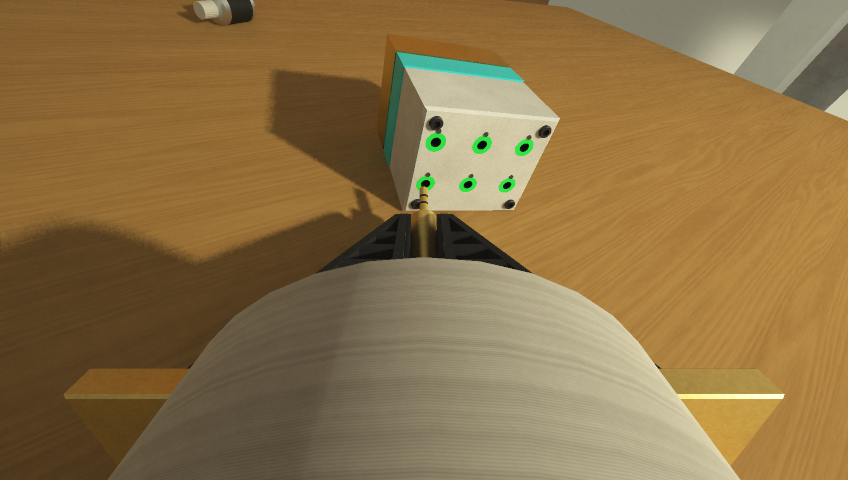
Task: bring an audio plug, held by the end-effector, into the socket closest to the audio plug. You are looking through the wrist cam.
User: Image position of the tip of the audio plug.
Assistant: (423,188)

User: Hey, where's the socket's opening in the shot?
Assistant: (425,183)

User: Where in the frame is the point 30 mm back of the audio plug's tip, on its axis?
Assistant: (424,252)

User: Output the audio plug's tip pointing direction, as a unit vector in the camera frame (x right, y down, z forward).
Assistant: [-0.01, -0.86, 0.50]

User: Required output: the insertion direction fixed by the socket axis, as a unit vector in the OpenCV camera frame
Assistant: [-0.23, -0.72, 0.65]

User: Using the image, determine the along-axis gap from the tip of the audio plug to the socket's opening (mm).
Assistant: 6.5 mm

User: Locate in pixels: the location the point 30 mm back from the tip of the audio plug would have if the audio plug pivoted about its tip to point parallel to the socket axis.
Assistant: (443,240)

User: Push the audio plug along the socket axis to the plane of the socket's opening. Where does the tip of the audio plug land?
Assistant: (420,179)

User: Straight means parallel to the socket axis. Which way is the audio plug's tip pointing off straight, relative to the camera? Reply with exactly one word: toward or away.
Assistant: toward

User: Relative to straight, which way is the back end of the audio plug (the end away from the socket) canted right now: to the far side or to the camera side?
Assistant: Far side

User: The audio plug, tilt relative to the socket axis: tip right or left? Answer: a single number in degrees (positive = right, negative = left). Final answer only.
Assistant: 15.8

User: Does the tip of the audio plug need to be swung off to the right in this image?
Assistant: No.

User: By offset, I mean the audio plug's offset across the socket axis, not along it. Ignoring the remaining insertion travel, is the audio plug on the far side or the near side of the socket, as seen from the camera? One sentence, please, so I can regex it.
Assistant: It is on the near side.

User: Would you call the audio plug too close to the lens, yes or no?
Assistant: Yes

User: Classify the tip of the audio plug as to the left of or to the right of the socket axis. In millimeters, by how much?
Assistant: left, 1.5 mm

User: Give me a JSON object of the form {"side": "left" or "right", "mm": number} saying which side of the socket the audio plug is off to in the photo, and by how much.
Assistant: {"side": "left", "mm": 1.5}
